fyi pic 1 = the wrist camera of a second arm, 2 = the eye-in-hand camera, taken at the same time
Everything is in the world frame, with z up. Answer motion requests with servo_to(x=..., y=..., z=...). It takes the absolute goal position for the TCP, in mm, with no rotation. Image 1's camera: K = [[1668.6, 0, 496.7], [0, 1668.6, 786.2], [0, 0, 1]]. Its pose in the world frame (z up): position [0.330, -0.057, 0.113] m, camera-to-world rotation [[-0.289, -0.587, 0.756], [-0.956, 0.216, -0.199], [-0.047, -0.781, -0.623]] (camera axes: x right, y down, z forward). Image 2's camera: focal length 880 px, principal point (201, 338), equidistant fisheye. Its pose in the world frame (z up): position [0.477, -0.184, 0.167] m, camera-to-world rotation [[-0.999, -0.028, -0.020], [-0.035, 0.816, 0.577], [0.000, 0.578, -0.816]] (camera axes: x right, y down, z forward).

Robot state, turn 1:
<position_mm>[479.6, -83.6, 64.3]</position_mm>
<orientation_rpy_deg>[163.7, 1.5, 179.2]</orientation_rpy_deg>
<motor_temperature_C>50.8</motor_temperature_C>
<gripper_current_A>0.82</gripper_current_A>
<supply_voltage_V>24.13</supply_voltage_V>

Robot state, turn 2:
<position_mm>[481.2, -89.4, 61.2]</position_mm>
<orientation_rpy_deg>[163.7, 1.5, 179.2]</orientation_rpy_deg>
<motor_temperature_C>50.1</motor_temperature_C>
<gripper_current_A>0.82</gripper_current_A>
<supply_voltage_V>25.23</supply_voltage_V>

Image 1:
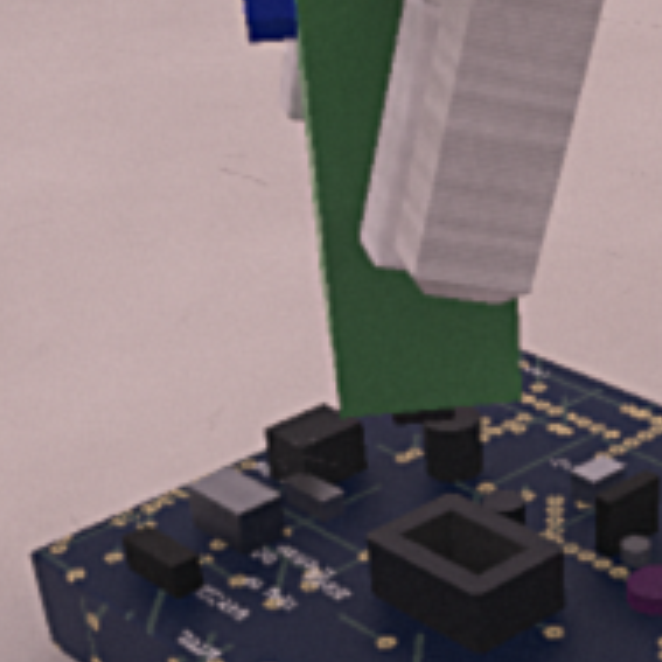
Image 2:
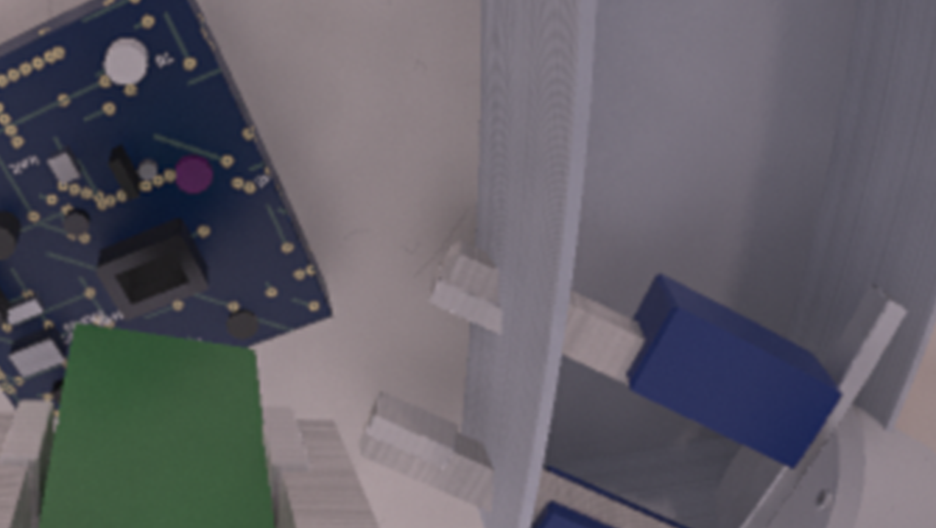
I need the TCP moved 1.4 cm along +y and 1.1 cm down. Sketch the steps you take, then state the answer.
Now at [481.2, -89.4, 61.2]
Move by [0.0, 14.0, -11.0]
x: 481.2 + 0.0 = 481.2
y: -89.4 + 14.0 = -75.4
z: 61.2 - 11.0 = 50.2
=> servo_to(x=481.2, y=-75.4, z=50.2)
